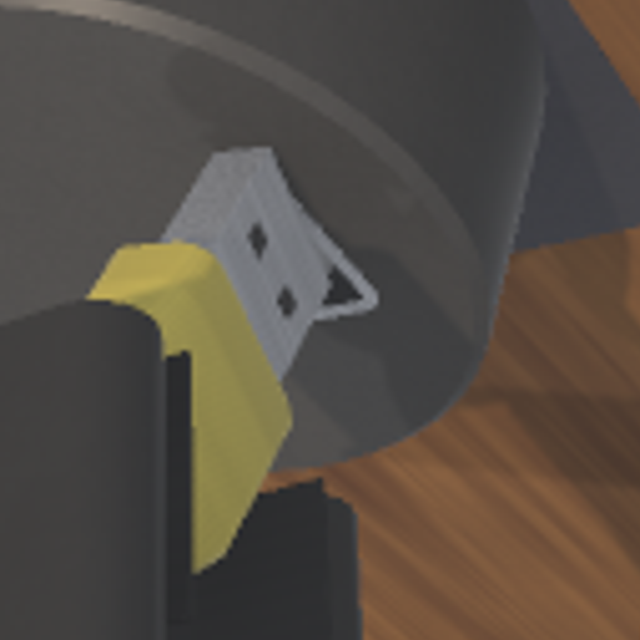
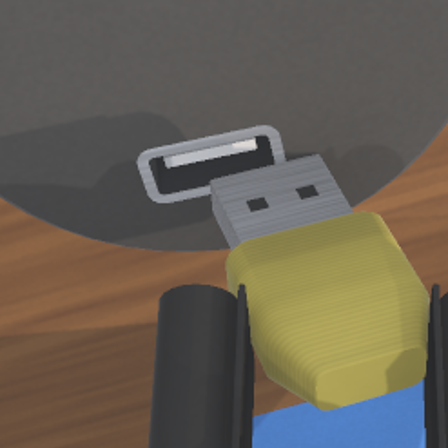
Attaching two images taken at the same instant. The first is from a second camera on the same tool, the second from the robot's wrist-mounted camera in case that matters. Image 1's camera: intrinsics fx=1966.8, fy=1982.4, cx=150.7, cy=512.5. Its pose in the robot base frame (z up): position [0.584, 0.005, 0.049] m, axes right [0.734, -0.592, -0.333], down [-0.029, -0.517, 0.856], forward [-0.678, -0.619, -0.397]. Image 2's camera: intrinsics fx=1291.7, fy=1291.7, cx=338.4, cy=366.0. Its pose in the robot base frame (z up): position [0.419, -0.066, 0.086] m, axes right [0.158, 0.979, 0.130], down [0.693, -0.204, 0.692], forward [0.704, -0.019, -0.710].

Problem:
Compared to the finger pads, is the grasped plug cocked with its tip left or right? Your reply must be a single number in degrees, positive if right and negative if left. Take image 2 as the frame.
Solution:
-20.8

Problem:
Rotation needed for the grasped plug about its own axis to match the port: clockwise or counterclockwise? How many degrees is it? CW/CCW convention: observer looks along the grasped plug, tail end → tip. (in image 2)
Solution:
Counterclockwise, 8.5°

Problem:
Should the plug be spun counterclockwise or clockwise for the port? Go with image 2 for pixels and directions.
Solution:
Counterclockwise

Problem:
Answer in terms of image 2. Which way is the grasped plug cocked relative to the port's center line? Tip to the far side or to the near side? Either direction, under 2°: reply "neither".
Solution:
neither

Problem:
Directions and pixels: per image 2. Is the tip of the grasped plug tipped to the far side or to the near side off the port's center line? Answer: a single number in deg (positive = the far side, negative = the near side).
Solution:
1.1

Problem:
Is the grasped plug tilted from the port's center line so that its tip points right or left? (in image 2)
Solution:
Left

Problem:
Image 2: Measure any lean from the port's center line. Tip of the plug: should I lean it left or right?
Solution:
Right.

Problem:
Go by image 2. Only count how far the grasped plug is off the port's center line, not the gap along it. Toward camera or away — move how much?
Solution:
2 mm toward the camera.

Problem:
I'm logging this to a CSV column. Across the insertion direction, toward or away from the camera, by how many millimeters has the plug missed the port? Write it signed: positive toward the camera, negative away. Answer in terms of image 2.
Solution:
-2

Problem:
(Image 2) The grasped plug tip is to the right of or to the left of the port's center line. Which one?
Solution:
Right

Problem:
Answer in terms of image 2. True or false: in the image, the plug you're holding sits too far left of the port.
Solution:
False
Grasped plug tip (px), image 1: (274, 219)
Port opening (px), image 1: (289, 252)
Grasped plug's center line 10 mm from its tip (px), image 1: (218, 316)
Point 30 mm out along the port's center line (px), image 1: (175, 627)
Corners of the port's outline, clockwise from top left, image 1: (210, 204), (269, 189), (366, 299), (308, 310)
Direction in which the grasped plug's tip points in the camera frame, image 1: [0.40, -0.72, 0.57]
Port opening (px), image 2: (213, 165)
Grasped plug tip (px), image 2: (265, 182)
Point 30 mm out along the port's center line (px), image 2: (239, 382)
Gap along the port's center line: 1 mm
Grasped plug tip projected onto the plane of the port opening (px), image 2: (264, 173)
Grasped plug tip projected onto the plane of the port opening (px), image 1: (279, 202)

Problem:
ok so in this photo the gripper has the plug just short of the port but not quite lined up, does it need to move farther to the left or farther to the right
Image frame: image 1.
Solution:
farther to the right
